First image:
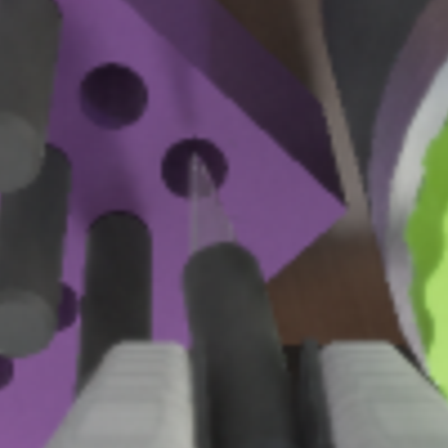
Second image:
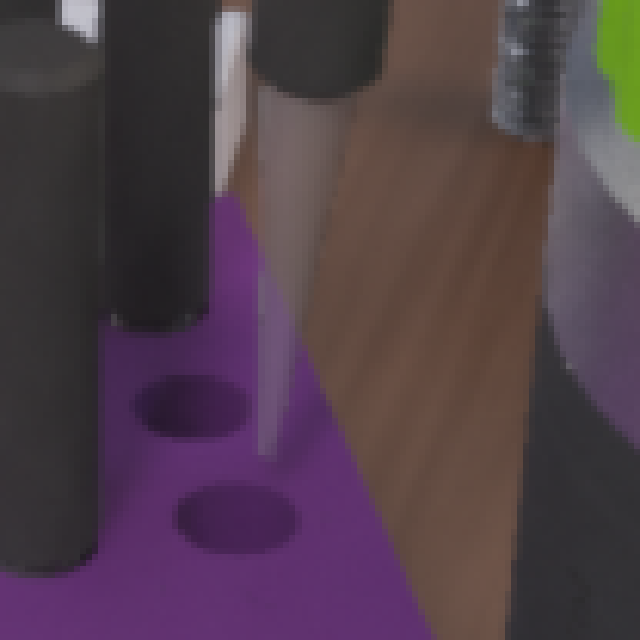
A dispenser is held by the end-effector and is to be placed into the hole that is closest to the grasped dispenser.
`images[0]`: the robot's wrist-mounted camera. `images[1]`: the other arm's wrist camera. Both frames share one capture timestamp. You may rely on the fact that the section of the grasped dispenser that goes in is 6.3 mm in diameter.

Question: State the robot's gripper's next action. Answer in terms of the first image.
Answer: Tilt the dispenser's rear end 4 degrees to the left, pivoting on its tip. Shift the dispenser 0.31 cm away from the viewer. Then guide it straight in.
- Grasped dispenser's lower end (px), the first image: x=196, y=159
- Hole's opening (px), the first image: x=193, y=169
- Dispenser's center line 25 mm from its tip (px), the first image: x=216, y=256
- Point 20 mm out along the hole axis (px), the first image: x=198, y=246
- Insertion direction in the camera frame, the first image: [0.00, -0.60, 0.80]
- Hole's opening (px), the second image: x=236, y=518
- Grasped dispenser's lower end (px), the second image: x=266, y=452
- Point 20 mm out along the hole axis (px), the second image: x=247, y=264
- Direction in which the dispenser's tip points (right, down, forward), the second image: [-0.05, 0.73, 0.69]
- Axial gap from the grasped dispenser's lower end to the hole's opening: 0.37 cm
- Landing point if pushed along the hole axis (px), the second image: x=264, y=498
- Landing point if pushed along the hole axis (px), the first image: x=195, y=146
